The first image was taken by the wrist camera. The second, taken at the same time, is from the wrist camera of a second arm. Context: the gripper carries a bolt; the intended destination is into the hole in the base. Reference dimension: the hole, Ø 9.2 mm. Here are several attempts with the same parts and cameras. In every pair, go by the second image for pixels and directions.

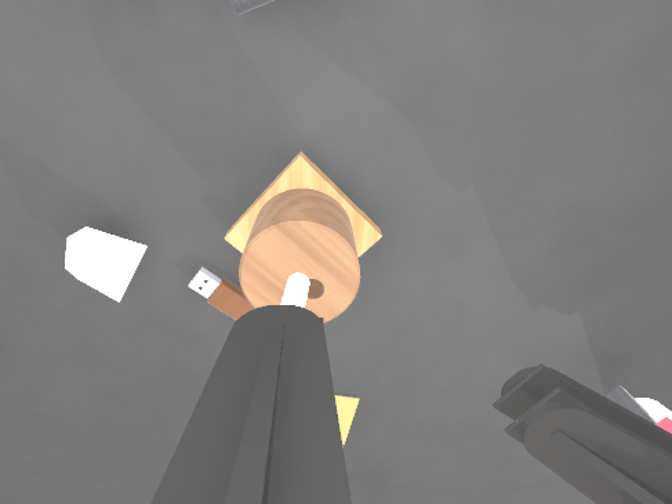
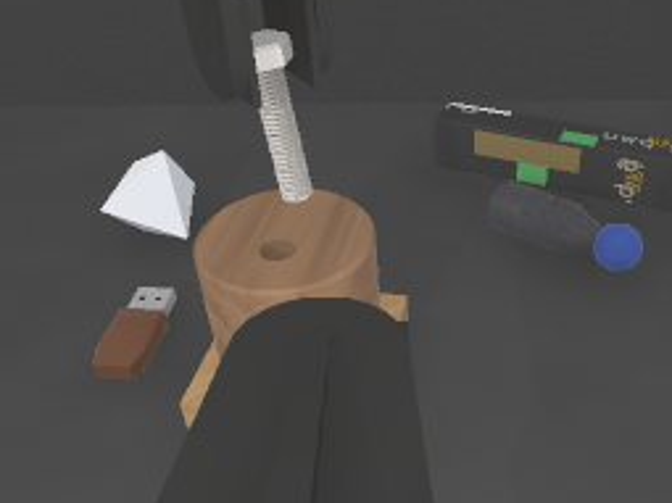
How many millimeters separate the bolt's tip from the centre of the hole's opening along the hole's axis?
10.5 mm

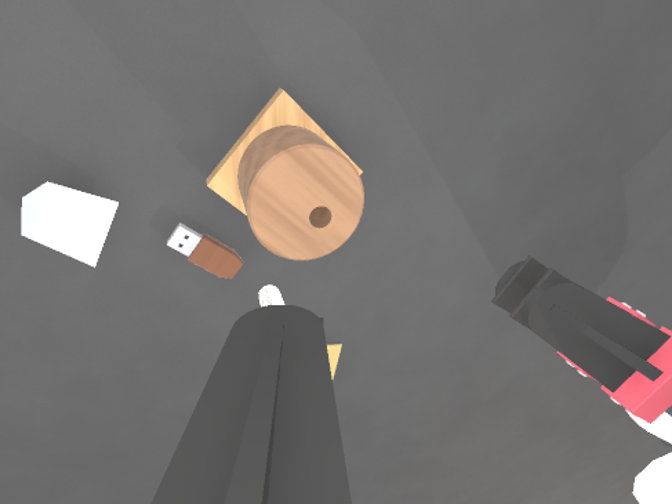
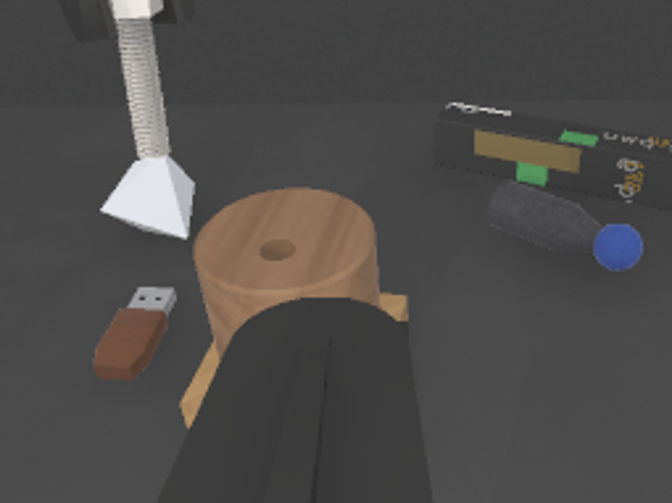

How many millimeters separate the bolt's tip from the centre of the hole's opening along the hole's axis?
22.7 mm

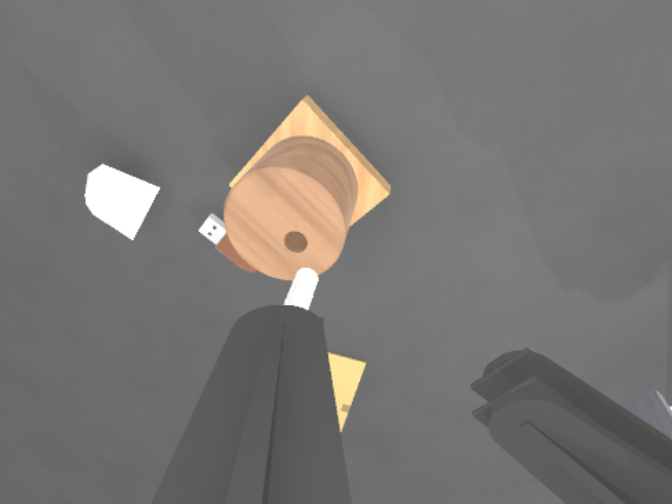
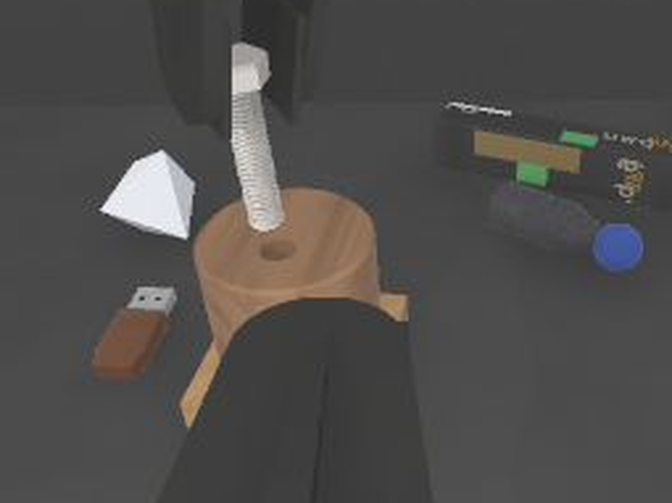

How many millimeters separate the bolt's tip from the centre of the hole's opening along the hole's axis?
15.1 mm

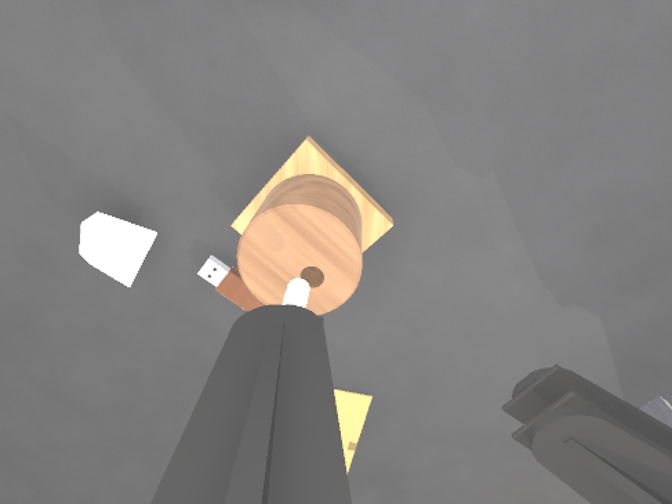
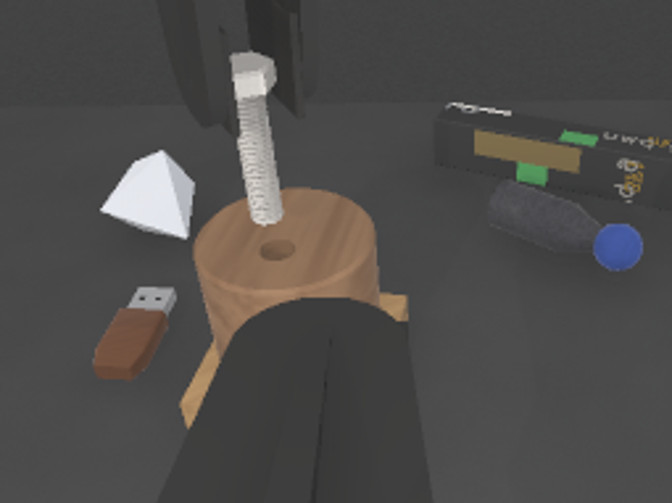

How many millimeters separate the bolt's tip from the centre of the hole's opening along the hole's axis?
8.0 mm
